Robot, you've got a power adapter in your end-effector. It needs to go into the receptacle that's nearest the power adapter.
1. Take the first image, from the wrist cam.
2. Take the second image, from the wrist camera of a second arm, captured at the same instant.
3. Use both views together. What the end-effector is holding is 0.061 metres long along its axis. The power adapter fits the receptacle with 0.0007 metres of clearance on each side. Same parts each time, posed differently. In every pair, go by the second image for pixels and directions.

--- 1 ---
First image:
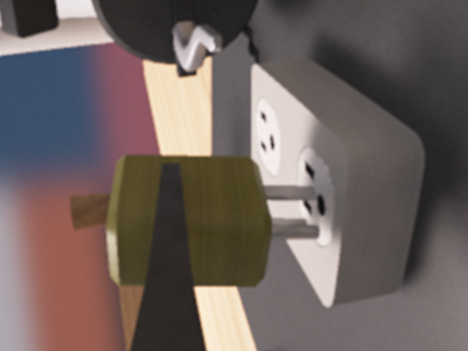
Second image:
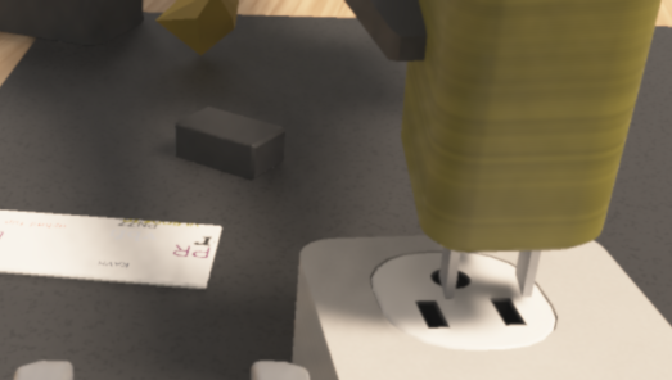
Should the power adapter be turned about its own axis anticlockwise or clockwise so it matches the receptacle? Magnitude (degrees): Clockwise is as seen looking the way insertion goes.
7 deg anticlockwise
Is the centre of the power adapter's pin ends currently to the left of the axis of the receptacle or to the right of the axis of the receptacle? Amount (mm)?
2.2 mm right
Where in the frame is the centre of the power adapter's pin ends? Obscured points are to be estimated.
(479, 268)
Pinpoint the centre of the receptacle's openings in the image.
(460, 296)
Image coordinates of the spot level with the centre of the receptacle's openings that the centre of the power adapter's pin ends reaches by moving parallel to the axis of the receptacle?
(477, 277)

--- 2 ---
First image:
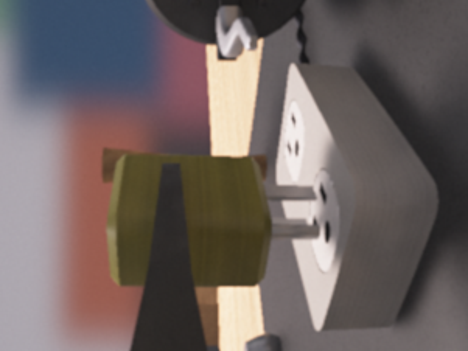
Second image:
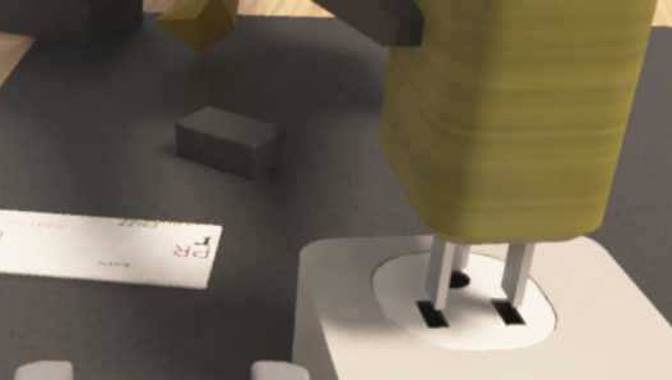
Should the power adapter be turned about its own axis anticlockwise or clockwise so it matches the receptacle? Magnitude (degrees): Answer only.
0 deg
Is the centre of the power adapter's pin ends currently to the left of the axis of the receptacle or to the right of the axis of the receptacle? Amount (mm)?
0.0 mm
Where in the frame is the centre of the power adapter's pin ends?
(463, 283)
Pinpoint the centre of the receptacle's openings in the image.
(460, 296)
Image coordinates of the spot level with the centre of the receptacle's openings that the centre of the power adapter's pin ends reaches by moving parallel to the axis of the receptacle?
(460, 296)
